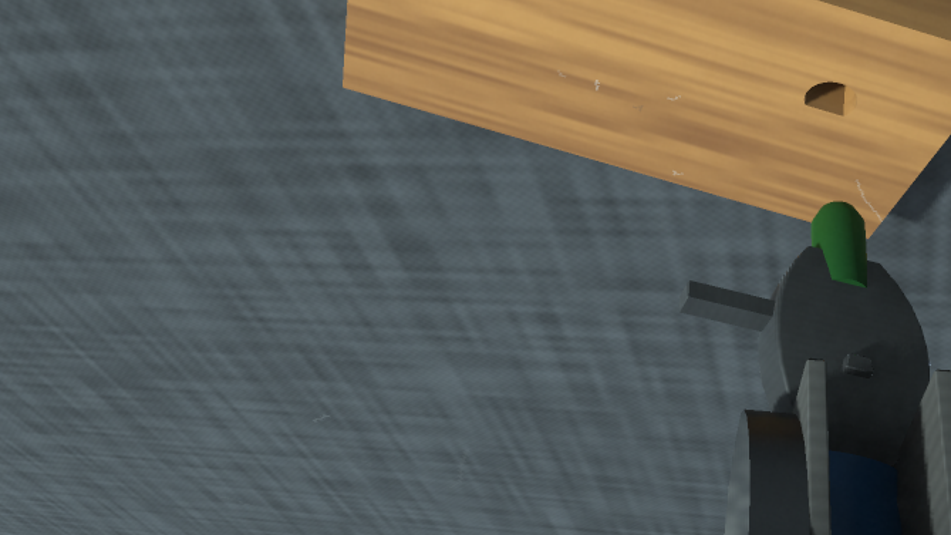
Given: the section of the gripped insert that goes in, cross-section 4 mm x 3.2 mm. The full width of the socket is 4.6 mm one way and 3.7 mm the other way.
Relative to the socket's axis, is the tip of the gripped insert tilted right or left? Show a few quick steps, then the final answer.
Tip at (837, 212)
20 mm back along its center line: (846, 449)
If it were straight, that would be at (823, 451)
The difference has a component of 23.2 px right
At about 15.61 px/mm, that's 23.2 / 15.61 = 1.5 mm
Its tail end leans asin(1.5 / 20) = 4° that way, so its tip points left
So: Left
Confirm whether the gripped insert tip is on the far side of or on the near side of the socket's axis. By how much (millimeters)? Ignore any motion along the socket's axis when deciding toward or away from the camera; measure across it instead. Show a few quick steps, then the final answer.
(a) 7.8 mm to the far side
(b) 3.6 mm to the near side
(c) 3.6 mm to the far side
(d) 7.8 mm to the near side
Tip at (837, 212), socket at (830, 100)
Gap along the axis ≈ 15.2 mm
Pushed straight in, it lands at (845, 71)
Its miss has a component of 29.7 px to the near side
Scale that way ≈ 8.17 px/mm
Offset = 29.7 / 8.17 = 3.6 mm
So: b
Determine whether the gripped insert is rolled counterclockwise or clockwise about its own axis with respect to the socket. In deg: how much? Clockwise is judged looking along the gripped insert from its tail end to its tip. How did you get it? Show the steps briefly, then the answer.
Across its tip, its midline runs from (820, 208) to (854, 217)
Matched to the socket, that would run from (820, 208) to (854, 216)
So it's rolled about 1° clockwise
So: 1° clockwise
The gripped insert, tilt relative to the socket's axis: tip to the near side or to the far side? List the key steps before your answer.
If it were straight, the gripped insert would be seen about 52° from end-on
It's seen about 51° from end-on
Its tail end leans 52 - 51 = 1° to the near side, so its tip points to the far side
So: Far side
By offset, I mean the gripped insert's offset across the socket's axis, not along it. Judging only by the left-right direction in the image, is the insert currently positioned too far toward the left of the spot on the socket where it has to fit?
No
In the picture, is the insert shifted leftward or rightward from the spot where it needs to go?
It's shifted rightward.
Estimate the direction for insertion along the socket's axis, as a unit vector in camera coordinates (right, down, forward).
[0.17, -0.79, 0.59]
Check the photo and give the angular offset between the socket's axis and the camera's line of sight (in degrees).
46
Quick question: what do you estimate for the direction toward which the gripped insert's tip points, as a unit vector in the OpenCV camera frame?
[0.10, -0.77, 0.62]
